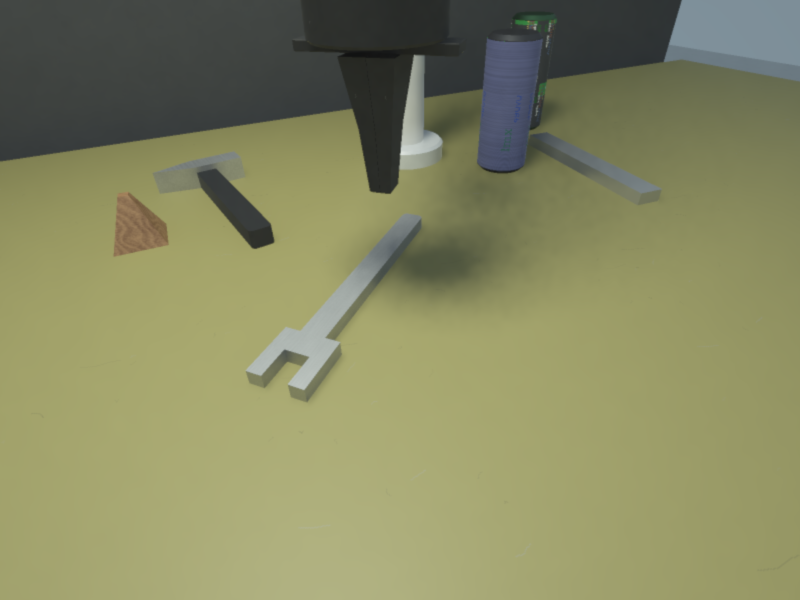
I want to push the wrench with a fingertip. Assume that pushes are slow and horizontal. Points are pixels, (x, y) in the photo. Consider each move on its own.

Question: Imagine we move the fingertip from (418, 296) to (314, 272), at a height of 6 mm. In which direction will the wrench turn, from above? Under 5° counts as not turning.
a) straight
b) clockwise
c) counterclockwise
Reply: c

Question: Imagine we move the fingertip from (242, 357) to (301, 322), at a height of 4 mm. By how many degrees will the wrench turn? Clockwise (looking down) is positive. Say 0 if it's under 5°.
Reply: 0

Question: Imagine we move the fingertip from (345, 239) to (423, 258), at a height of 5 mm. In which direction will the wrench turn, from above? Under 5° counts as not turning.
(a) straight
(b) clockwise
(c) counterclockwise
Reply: b
